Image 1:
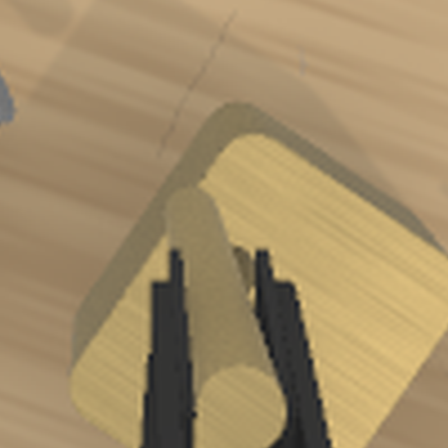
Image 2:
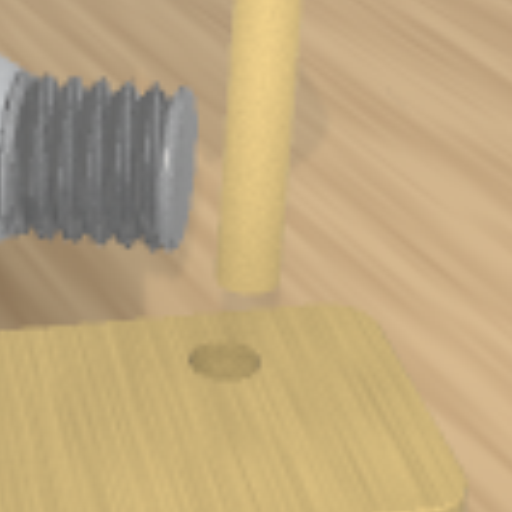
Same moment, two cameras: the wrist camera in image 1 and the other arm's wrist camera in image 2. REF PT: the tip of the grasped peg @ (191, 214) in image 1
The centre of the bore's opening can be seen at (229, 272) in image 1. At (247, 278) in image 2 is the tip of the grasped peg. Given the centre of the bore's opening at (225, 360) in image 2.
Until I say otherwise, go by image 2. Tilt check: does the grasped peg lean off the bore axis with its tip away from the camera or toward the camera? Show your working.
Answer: If it were straight, the grasped peg would be seen about 60° from end-on
It's seen about 62° from end-on
Its rear end leans 62 - 60 = 2° away from the camera, so its tip points toward the camera
Answer: Toward
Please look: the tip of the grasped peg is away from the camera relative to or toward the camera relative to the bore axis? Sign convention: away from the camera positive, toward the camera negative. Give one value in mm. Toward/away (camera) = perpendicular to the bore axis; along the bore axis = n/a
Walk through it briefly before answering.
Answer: Image 2: tip at (247, 278), bore at (225, 360)
Image 1: tip at (191, 214), bore at (229, 272)
Let g be the gap along the axis, d the offset away from image 2's camera, and s the offset to the right in image 2
s ≈ 2.4 mm
In image 2 it looks 10.6 mm out along the axis: 0.84 g + 0.54 d = 10.6
In image 1 it looks -9.7 mm out along the axis: 0.33 g - 0.85 d - 0.41 s = -9.7
Solving: g = 4.8 mm, d = 12.1 mm
Answer: 12.1
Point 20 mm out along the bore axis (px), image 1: (242, 319)
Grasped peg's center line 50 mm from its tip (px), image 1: (218, 318)
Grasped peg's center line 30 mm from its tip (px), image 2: (263, 63)
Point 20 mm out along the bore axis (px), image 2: (230, 219)
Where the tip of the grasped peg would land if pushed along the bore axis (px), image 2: (246, 311)
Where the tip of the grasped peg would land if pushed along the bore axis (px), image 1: (189, 205)
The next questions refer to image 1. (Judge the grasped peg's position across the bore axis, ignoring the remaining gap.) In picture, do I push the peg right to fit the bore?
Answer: Yes
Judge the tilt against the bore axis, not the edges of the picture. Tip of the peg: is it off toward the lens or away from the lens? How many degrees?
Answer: Away from the lens, 3°
